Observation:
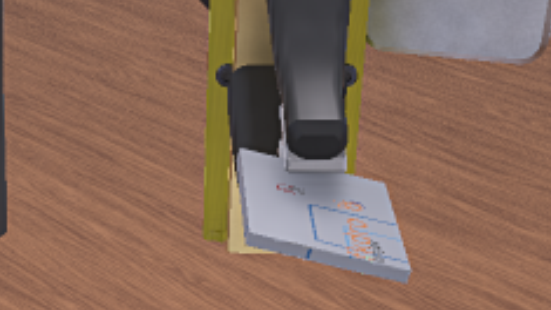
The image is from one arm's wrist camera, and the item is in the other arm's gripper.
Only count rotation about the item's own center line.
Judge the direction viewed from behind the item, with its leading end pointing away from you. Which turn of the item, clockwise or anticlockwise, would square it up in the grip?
Clockwise
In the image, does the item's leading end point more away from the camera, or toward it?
Toward
